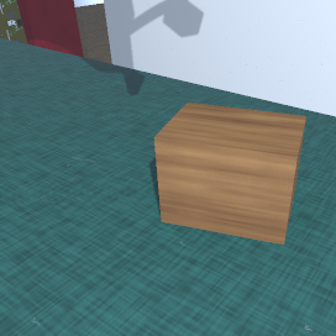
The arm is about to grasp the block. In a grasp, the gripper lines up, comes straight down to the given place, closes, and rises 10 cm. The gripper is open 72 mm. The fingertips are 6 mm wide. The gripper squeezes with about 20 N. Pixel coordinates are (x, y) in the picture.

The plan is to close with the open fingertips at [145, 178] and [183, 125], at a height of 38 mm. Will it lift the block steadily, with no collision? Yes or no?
No
